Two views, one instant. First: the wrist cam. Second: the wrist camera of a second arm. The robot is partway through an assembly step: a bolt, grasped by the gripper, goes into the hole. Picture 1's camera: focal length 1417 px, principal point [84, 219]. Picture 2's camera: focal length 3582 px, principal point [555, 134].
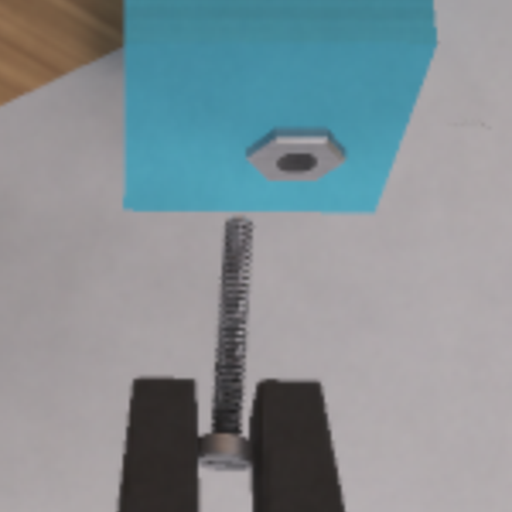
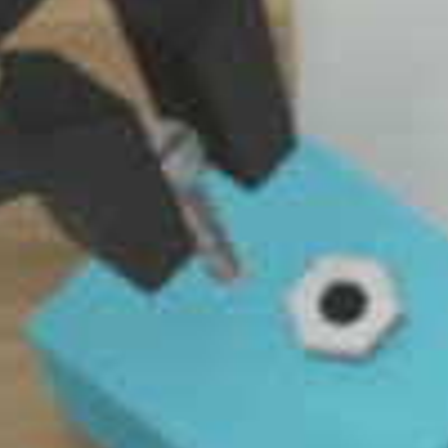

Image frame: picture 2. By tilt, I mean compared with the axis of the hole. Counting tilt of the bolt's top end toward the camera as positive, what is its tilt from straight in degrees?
3.1°

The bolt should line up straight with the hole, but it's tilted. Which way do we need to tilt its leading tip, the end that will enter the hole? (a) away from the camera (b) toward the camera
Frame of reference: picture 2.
b

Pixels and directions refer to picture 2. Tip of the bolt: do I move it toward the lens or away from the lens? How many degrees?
Toward the lens, 3.1°

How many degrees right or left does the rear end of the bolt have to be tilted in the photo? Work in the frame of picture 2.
3.8° right.

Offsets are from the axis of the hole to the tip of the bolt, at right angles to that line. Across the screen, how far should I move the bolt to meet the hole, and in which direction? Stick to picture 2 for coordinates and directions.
9 mm to the right
